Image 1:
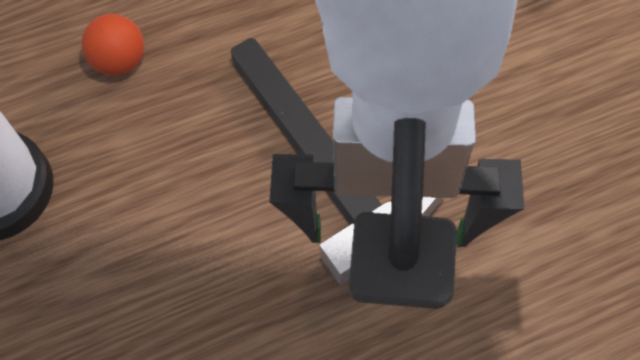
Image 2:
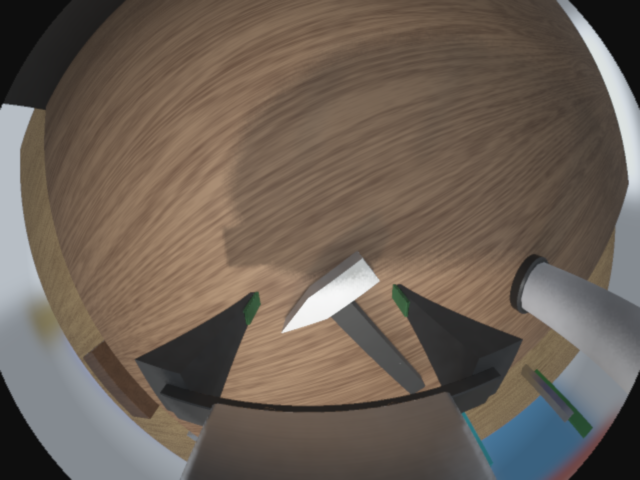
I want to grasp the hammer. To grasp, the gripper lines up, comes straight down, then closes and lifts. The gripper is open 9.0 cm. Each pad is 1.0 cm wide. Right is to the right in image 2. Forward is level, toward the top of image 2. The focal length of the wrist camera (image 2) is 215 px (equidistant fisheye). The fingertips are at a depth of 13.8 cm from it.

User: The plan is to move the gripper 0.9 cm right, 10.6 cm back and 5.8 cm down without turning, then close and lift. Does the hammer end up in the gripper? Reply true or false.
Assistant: false

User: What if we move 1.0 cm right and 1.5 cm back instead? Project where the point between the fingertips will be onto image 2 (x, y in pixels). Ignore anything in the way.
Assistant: [340, 315]

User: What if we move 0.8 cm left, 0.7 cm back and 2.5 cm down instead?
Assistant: [315, 289]

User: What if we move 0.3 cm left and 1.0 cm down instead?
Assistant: [321, 289]

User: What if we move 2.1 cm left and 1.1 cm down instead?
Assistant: [296, 288]

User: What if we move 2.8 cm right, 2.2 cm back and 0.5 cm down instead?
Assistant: [364, 319]

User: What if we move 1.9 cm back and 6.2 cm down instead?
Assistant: [324, 284]

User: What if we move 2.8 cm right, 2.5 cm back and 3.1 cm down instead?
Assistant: [358, 305]

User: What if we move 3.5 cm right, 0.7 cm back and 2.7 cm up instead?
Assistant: [386, 325]
